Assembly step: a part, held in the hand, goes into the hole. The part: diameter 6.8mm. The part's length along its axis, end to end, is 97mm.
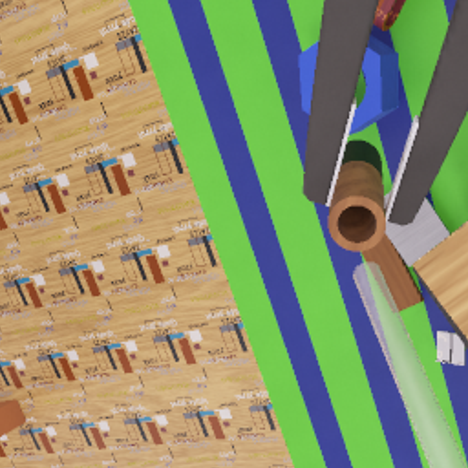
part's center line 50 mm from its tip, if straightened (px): [368, 386]
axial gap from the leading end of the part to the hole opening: 27.7 mm
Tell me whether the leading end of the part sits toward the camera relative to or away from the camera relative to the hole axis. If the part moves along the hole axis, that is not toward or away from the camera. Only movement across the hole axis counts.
away
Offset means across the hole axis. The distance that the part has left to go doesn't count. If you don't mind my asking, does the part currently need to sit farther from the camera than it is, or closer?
closer
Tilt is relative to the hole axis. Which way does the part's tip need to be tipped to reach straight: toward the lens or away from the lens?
Away from the lens, by 17°.
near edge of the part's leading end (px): [367, 262]
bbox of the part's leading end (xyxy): [353, 261, 379, 283]
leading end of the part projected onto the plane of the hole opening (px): [365, 229]
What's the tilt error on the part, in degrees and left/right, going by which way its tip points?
16° left
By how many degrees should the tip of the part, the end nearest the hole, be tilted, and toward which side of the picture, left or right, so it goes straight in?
16° to the right
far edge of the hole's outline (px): [357, 242]
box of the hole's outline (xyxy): [337, 205, 376, 242]
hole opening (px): [357, 224]
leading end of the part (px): [366, 272]
